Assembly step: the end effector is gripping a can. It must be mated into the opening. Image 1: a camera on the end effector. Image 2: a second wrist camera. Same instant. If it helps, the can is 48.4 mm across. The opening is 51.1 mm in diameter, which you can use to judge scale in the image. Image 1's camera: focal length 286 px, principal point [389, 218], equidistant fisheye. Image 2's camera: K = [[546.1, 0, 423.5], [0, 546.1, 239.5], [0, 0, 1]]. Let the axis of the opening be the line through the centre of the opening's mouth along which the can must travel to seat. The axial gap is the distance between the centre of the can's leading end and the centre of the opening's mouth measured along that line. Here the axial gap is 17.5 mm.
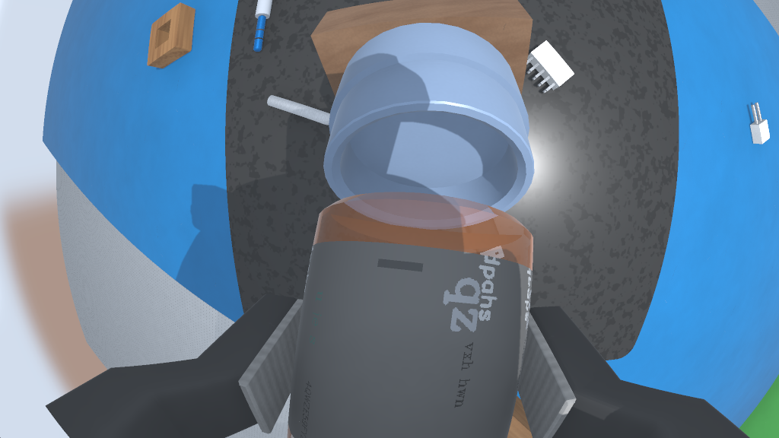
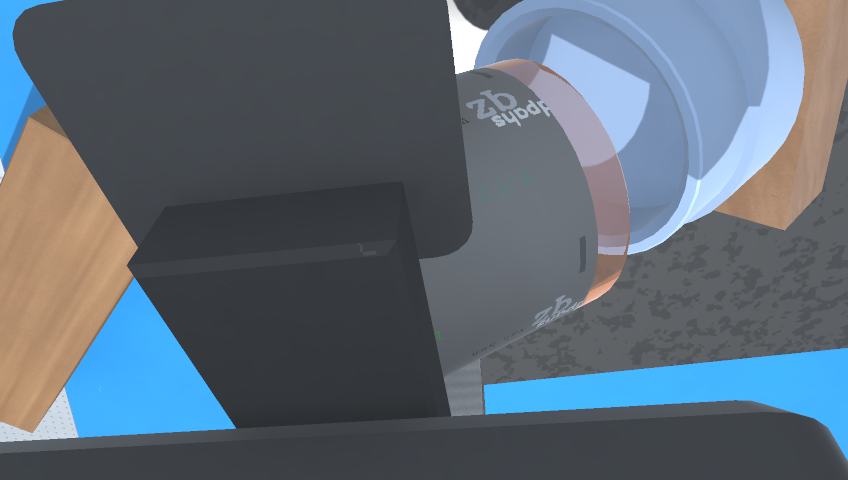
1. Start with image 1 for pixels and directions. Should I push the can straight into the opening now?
Not yet. Tilt the can's back end 4.4° right and 10.9° toward the camera, pivoting on its leading end. Shift the can 8 mm away from the camera. Then push it straight in.
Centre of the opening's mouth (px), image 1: [428, 184]
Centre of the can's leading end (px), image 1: [425, 229]
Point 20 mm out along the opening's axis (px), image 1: [426, 251]
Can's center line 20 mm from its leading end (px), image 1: [414, 316]
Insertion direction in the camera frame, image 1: [0.09, -0.89, 0.45]
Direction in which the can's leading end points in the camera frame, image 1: [0.14, -0.95, 0.27]
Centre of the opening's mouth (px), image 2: [566, 138]
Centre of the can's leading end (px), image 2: [541, 183]
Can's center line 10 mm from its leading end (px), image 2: [499, 200]
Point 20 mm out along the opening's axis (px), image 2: [504, 179]
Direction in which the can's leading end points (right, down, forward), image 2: [0.87, -0.35, 0.35]
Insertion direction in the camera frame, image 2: [0.75, -0.49, 0.44]
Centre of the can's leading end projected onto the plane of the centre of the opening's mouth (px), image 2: [596, 146]
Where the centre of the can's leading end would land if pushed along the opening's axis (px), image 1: [427, 168]
